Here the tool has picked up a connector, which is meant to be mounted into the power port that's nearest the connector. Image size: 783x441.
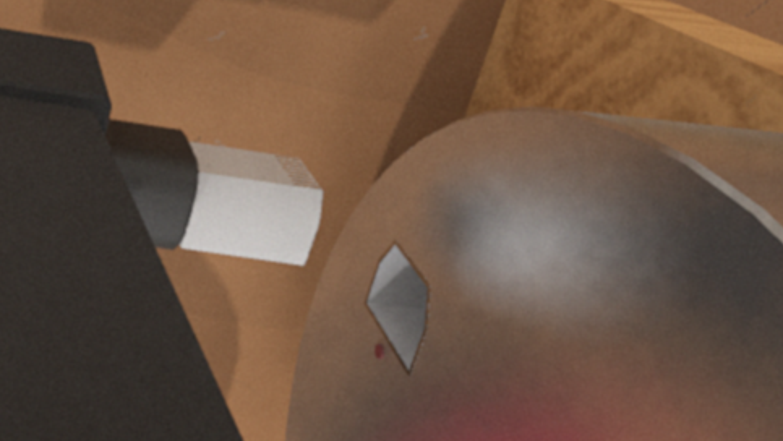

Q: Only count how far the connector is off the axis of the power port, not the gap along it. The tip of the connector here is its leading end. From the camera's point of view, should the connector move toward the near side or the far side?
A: Toward the near side.

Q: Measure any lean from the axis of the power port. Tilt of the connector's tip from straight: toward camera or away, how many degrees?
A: Away, 3°

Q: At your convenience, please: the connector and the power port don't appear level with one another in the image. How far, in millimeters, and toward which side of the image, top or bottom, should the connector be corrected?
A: Toward the bottom, 11.2 mm

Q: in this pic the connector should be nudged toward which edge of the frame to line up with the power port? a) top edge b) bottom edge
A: b

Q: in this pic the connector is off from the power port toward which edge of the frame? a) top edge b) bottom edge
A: a

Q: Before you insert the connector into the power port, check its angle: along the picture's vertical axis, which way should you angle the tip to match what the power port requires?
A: Up
